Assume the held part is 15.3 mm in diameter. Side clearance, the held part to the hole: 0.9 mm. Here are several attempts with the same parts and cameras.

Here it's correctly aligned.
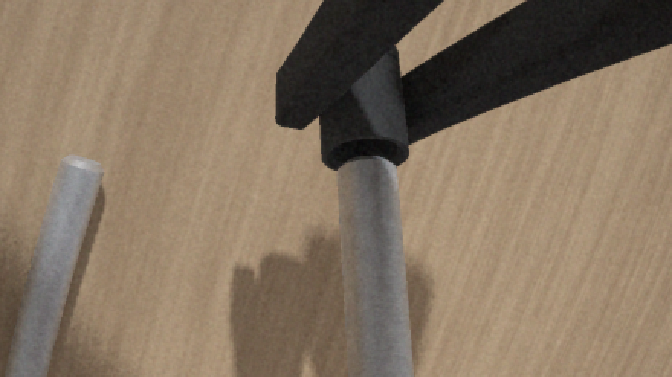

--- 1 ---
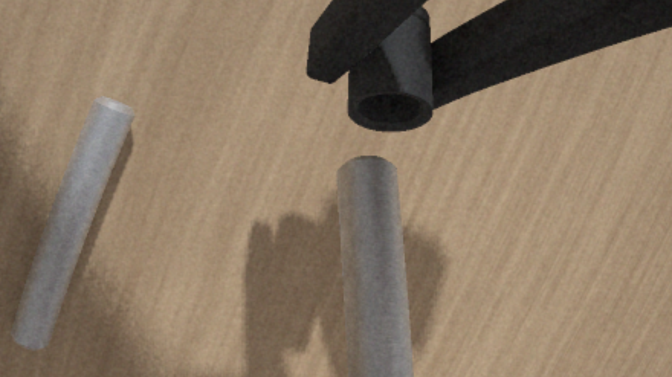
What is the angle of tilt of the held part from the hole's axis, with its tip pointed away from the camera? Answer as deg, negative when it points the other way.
0.3
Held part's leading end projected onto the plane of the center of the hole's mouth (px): [367, 110]

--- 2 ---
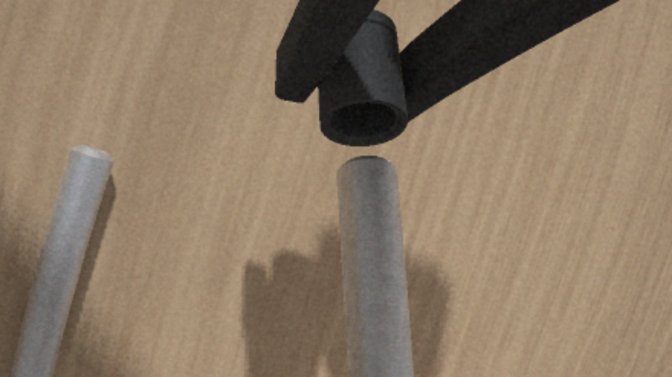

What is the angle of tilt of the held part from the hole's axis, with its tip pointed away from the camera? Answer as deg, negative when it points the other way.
-4.4
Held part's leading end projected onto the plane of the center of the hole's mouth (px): [363, 131]

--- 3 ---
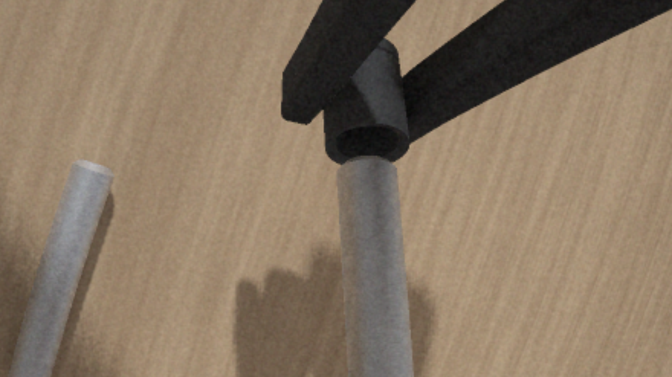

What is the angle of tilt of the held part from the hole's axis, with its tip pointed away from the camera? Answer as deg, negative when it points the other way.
-6.0
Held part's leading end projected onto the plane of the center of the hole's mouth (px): [363, 138]

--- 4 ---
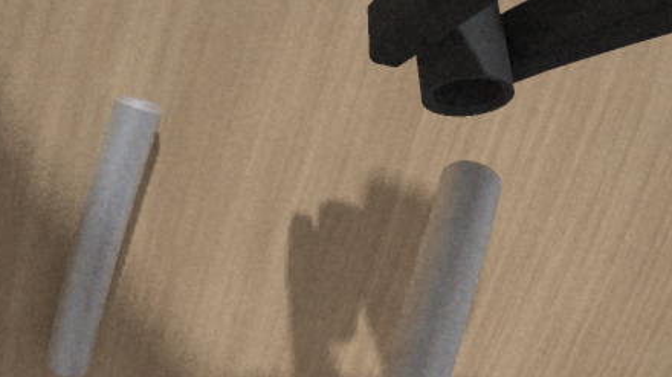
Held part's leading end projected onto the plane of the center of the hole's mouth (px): [467, 115]

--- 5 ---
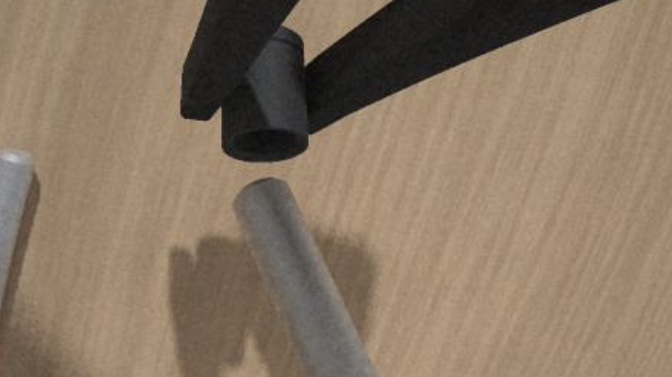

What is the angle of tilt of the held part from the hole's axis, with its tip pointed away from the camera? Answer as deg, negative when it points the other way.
5.0
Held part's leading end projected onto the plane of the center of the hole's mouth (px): [256, 145]

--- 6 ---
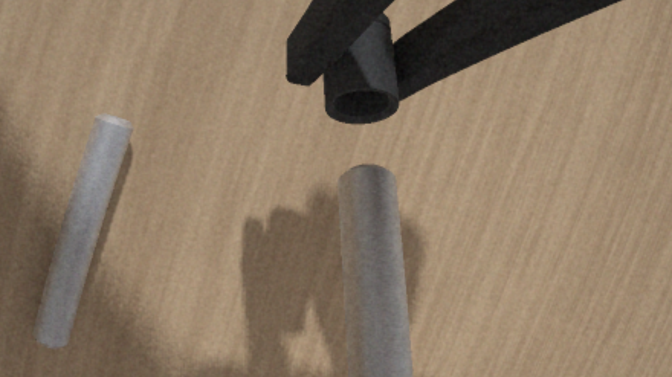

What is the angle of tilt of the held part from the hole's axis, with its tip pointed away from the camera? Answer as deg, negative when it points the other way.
5.5
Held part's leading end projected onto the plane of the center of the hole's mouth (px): [358, 77]

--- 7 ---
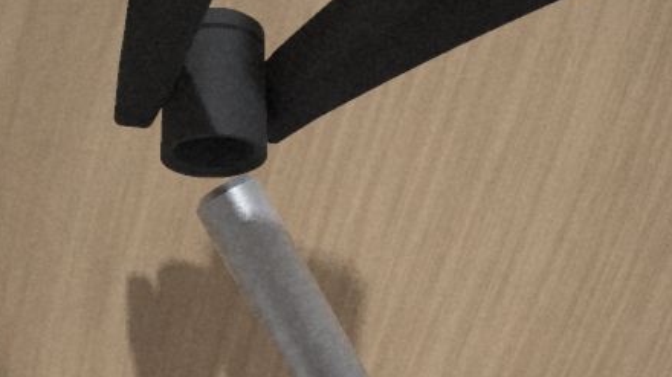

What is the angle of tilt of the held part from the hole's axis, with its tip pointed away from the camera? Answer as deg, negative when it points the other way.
-14.5
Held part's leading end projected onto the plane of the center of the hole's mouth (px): [222, 168]
